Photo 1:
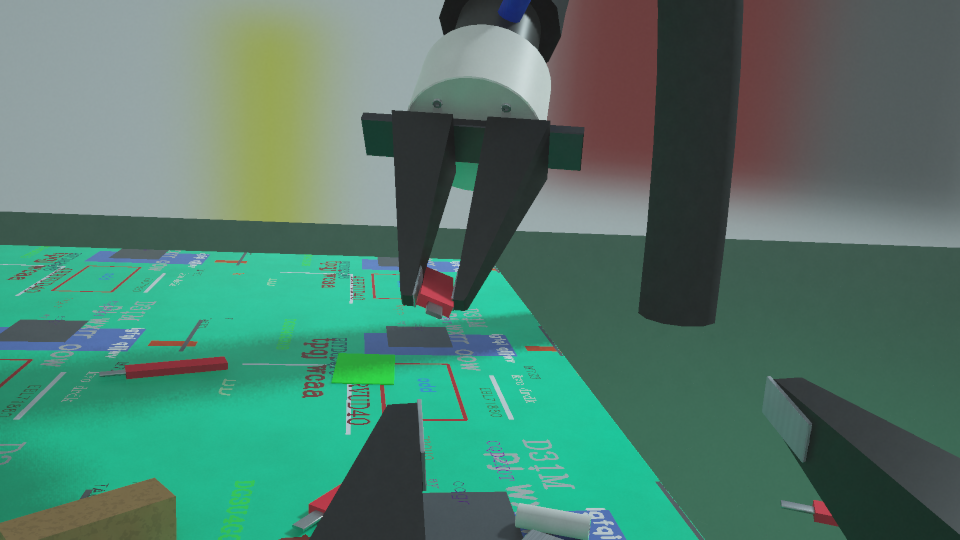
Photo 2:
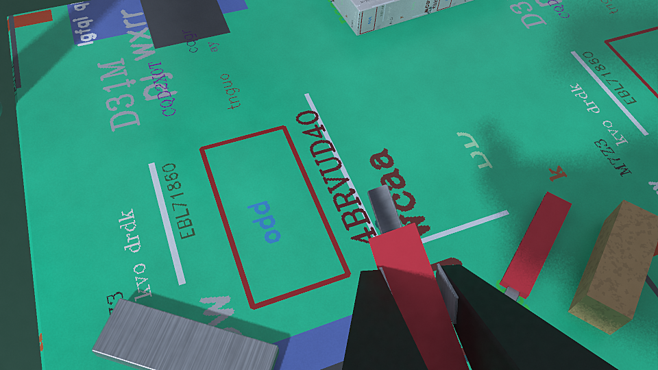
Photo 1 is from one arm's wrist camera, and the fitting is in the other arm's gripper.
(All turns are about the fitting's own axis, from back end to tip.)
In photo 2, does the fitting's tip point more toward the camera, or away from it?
away
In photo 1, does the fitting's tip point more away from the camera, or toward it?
toward
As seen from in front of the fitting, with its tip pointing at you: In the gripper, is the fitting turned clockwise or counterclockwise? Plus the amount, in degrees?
clockwise, 19.4 degrees
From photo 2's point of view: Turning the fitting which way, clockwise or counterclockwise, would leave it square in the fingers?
clockwise
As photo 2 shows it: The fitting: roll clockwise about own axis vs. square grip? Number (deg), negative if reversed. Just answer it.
-19.4
